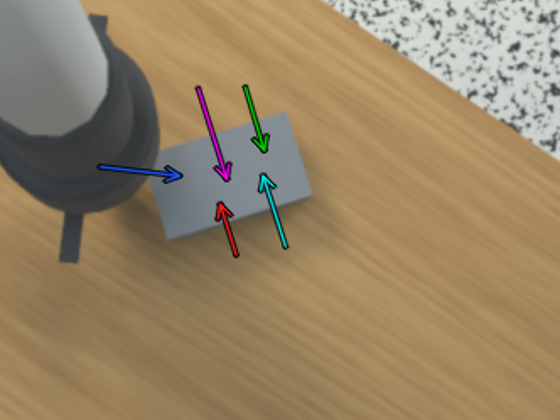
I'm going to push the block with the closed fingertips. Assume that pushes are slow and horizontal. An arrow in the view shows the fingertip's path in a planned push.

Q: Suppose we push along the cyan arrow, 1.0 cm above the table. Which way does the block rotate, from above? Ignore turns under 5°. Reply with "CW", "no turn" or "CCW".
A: CCW
